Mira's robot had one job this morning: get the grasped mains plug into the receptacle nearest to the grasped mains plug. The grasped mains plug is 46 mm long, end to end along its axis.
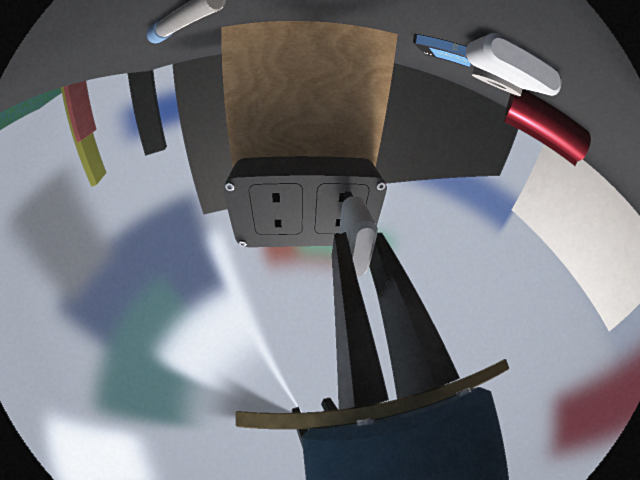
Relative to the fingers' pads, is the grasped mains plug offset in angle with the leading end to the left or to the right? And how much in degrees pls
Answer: 0 degrees
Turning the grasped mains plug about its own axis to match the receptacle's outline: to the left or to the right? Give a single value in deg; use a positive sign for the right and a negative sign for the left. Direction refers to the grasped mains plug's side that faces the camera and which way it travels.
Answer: 0
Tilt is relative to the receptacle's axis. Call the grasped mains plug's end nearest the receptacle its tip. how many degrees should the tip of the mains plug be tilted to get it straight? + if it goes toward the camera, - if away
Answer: +6°
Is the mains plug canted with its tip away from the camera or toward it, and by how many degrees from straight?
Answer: Tip away from the camera, 6°
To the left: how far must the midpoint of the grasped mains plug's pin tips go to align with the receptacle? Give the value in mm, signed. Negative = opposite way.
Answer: 3.5
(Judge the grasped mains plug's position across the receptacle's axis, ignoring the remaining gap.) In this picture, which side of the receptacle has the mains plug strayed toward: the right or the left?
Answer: It has strayed toward the right.
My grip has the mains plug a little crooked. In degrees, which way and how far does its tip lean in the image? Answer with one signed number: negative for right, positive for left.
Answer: 2°
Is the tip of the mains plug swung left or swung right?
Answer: It's swung left.
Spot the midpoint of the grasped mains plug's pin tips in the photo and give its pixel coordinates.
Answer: (345, 209)
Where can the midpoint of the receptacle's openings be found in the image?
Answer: (340, 210)
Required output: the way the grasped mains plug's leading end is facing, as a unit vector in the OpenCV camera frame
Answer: [-0.09, -0.61, 0.79]
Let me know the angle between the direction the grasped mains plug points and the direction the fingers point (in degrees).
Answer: 7
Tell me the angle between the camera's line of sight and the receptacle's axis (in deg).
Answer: 38
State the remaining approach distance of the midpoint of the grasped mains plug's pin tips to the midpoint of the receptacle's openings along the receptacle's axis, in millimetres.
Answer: 1.8 mm
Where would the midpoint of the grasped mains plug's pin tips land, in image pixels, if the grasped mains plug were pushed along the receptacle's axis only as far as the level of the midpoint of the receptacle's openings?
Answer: (345, 208)
